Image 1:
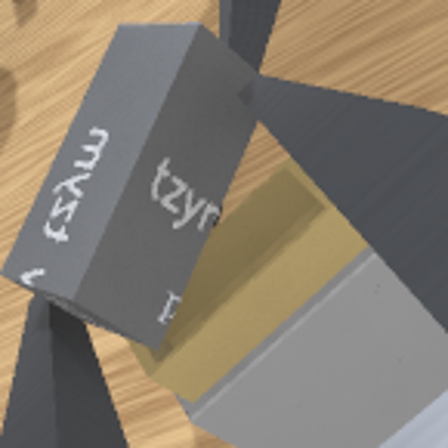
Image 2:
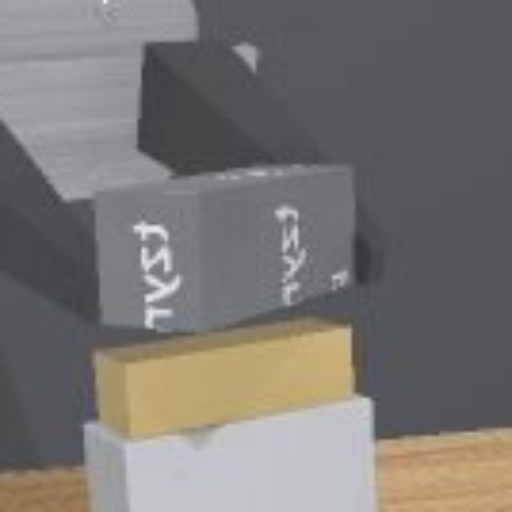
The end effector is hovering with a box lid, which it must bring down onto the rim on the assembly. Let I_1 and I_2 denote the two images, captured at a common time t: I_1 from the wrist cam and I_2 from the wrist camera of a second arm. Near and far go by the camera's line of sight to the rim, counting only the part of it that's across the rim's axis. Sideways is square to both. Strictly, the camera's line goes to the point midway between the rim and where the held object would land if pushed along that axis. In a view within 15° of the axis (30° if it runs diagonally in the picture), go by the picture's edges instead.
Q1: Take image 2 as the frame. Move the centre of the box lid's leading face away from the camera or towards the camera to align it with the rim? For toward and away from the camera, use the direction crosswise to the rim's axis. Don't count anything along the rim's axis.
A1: Away

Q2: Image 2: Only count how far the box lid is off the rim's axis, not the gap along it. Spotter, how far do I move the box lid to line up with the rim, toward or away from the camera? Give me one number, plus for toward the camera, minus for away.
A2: -10 mm

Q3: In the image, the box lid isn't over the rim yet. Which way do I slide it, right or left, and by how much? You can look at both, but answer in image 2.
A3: Left, 3 mm

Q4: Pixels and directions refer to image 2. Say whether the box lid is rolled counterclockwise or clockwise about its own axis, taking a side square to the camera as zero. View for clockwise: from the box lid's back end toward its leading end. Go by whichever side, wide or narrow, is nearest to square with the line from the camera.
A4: Clockwise

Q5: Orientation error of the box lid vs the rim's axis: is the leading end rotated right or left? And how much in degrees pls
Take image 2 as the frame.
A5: Left, 1 deg

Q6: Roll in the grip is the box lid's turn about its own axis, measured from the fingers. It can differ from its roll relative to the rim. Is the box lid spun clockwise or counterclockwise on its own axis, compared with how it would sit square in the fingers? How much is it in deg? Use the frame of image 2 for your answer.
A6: Counterclockwise, 30 deg

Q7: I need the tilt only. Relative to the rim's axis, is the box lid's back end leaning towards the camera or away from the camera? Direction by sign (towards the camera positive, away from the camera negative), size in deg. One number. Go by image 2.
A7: 0

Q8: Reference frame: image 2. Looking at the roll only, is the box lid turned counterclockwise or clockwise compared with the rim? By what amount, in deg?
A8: Counterclockwise, 30 deg
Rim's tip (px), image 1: x=221, y=265
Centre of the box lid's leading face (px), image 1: x=176, y=206
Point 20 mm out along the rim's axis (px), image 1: x=155, y=219
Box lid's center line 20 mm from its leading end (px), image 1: x=108, y=158
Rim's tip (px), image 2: x=223, y=339
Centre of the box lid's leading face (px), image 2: x=237, y=302
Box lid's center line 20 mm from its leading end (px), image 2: x=233, y=193
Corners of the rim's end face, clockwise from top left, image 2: x=93, y=351, x=310, y=317, x=350, y=327, x=124, y=364
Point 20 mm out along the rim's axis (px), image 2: x=217, y=235
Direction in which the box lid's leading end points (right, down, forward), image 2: [0.04, 0.98, 0.20]
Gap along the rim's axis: 9 mm
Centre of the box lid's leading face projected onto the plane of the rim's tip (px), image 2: x=240, y=348
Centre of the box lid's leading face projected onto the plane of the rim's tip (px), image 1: x=202, y=225

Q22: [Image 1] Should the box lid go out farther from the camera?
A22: No

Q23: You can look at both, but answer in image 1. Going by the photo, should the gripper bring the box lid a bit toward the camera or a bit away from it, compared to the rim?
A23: A bit toward the camera, 10 mm.

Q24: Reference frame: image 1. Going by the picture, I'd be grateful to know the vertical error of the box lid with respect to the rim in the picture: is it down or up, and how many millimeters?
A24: Up, 4 mm

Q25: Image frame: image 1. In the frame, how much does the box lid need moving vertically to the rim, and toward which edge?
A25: 4 mm, toward the bottom edge
